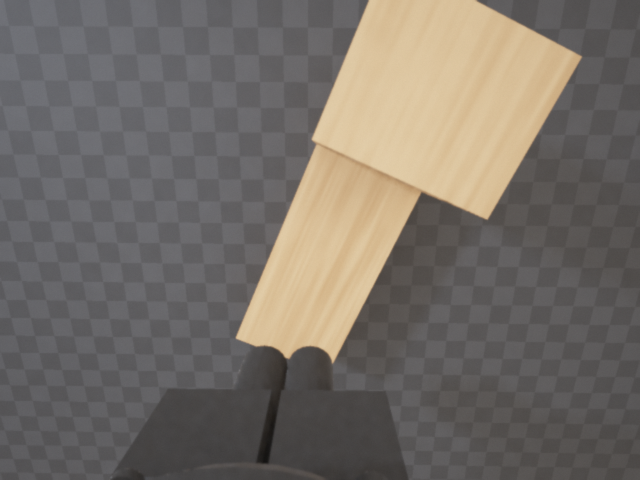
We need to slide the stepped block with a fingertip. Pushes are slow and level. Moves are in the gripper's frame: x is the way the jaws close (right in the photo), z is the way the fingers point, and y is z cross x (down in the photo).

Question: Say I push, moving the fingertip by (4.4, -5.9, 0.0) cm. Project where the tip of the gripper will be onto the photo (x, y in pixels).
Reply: (460, 172)

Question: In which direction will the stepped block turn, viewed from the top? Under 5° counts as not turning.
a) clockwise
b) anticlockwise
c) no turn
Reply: b
